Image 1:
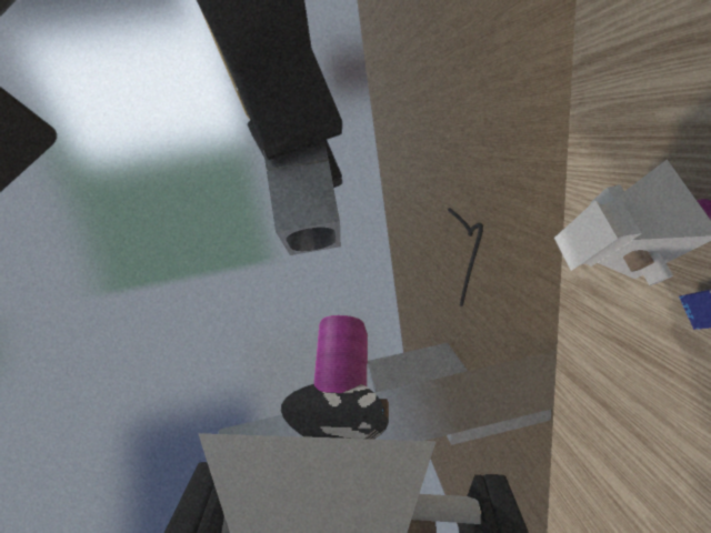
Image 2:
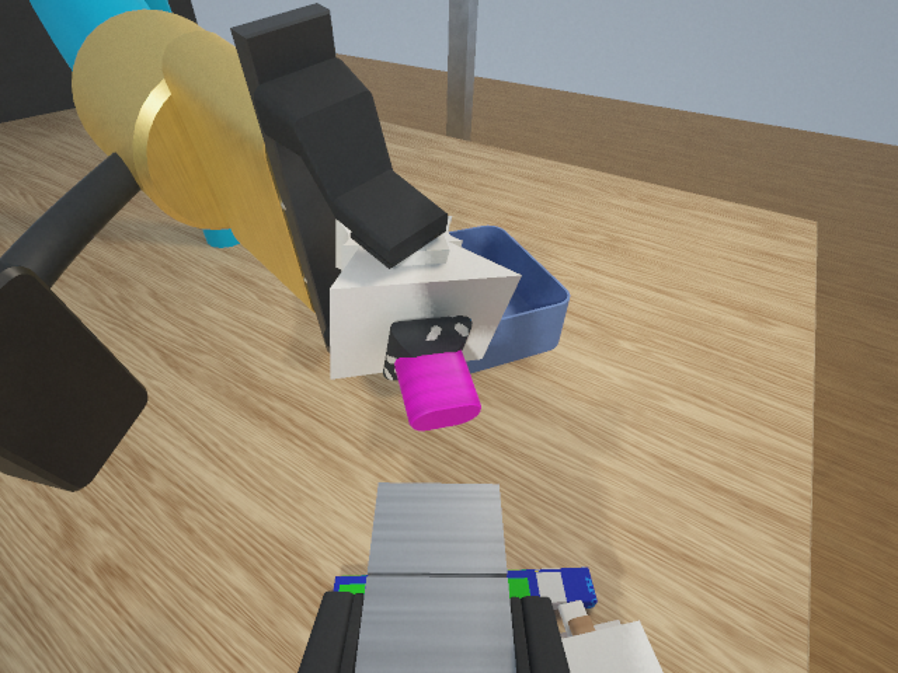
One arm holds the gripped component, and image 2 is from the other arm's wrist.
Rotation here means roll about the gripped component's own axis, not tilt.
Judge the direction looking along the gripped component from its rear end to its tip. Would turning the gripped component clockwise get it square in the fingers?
Yes
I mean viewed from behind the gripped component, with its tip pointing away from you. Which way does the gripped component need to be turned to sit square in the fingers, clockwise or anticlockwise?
Clockwise
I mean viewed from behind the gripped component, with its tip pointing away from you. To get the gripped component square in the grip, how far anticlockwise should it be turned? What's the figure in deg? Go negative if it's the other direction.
-8.5
